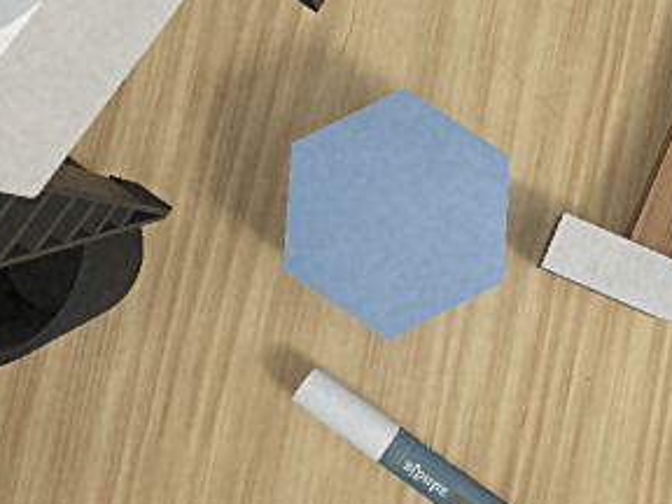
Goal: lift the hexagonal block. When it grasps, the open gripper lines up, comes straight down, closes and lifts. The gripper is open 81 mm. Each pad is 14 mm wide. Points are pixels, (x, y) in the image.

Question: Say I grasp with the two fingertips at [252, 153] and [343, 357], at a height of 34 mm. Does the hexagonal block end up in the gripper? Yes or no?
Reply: No
